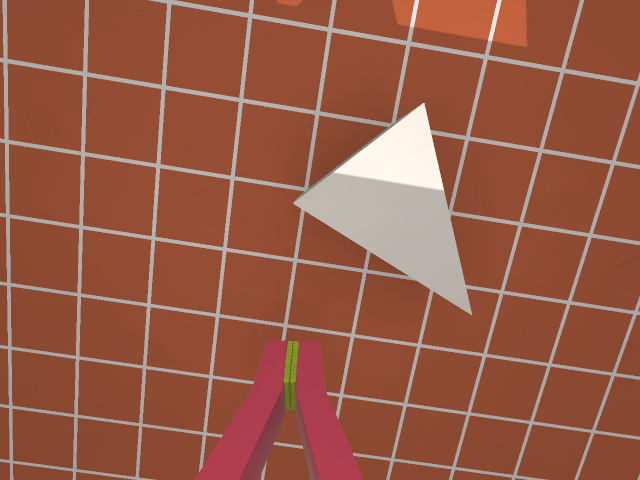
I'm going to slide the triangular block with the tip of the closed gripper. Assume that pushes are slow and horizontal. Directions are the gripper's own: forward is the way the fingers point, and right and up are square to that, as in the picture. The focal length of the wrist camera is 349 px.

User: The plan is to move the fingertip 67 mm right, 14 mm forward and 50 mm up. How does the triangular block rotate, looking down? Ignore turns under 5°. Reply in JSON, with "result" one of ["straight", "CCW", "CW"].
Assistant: {"result": "CCW"}

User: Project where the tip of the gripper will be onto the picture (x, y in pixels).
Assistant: [475, 226]

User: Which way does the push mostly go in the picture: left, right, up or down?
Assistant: right

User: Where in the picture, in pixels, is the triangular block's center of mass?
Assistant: [387, 205]

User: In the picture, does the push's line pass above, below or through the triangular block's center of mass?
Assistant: Below it
